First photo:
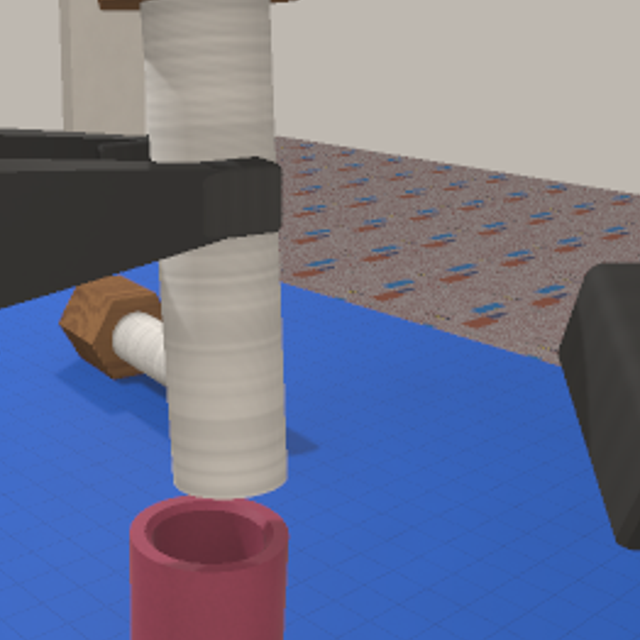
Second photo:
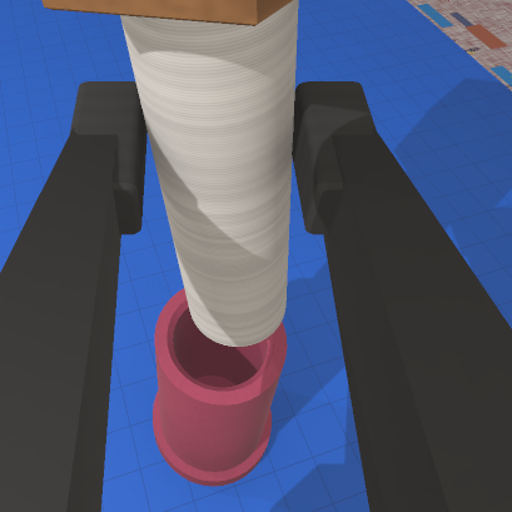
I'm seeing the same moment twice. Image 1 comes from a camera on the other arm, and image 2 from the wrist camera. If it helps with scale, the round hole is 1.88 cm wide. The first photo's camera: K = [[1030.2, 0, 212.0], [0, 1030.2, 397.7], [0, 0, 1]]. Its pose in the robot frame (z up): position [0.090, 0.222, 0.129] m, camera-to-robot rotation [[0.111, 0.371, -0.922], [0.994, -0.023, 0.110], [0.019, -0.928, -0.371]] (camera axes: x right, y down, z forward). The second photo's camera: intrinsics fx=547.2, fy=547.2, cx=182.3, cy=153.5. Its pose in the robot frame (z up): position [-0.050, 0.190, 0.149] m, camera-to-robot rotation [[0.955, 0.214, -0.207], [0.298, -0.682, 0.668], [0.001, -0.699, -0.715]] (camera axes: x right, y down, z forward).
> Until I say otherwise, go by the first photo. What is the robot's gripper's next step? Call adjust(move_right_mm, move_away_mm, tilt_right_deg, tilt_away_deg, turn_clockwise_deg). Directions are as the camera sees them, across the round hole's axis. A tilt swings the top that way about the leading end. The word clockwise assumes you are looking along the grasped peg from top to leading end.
adjust(-3.2, 1.5, 4, -6, 0)
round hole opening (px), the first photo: (209, 530)
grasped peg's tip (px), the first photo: (230, 477)
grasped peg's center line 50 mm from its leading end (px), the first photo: (213, 154)
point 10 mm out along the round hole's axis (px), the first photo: (210, 475)
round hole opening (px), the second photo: (220, 336)
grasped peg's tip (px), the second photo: (236, 299)
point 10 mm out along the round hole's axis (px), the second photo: (223, 311)
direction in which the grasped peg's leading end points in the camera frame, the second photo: [0.12, 0.67, 0.73]
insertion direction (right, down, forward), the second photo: [0.00, 0.70, 0.72]
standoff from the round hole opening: 10.4 mm
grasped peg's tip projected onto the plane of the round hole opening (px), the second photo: (233, 326)
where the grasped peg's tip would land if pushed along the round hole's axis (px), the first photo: (228, 535)
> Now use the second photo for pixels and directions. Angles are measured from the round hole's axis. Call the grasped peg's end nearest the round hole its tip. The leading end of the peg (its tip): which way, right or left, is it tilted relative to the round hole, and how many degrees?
Right, 7°
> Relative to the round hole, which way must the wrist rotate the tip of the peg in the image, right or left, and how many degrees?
Left, 7 degrees
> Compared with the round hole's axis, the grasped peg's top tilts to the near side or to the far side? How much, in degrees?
near side, 3°
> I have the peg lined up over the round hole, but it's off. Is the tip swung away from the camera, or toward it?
Away from the camera.
